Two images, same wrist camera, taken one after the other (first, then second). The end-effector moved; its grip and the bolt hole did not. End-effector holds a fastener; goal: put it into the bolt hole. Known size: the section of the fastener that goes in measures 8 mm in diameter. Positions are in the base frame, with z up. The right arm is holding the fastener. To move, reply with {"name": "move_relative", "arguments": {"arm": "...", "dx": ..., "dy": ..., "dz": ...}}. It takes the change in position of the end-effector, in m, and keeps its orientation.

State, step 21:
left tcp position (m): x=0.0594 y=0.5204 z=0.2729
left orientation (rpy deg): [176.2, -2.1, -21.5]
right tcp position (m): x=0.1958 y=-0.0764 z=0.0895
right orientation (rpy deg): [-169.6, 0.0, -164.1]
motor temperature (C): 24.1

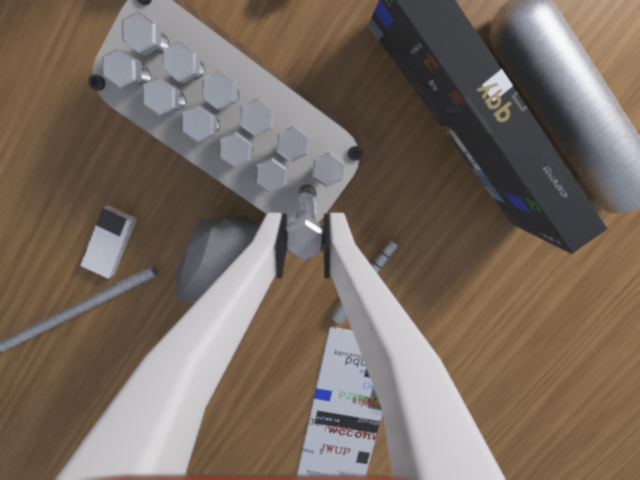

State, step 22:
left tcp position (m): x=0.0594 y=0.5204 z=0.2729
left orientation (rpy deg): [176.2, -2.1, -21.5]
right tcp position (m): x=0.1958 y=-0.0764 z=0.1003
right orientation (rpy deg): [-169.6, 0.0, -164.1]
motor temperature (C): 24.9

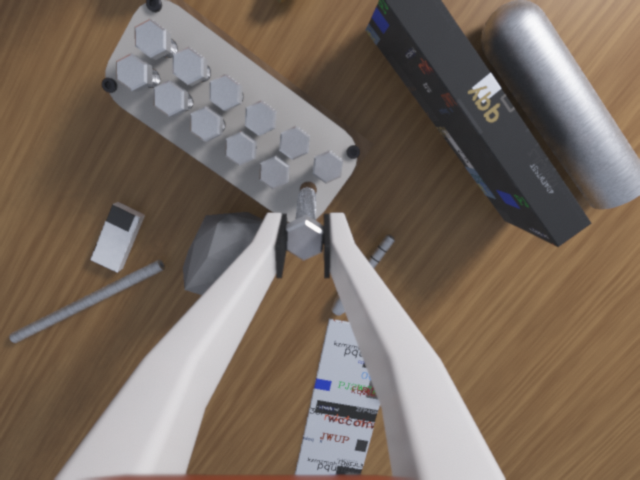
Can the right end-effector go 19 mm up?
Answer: {"name": "move_relative", "arguments": {"arm": "right", "dx": 0.0000, "dy": 0.0000, "dz": 0.0190}}
